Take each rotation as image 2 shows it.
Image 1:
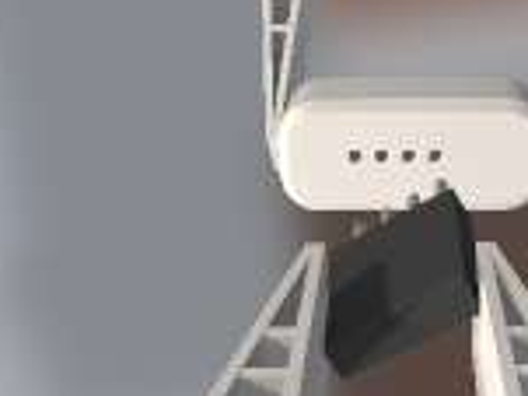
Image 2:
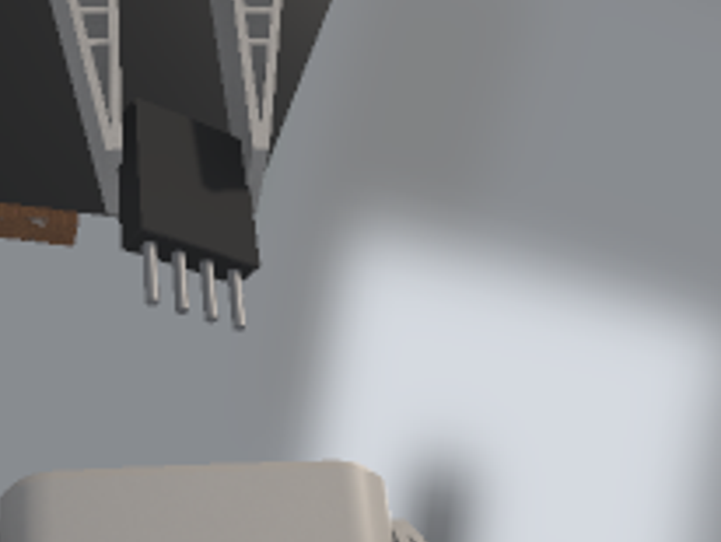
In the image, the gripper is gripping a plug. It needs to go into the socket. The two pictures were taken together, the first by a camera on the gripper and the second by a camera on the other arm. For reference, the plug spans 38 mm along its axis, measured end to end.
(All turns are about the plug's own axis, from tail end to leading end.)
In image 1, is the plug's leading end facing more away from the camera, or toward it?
away
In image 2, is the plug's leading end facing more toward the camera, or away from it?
toward
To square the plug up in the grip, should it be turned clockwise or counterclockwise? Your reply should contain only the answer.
counterclockwise
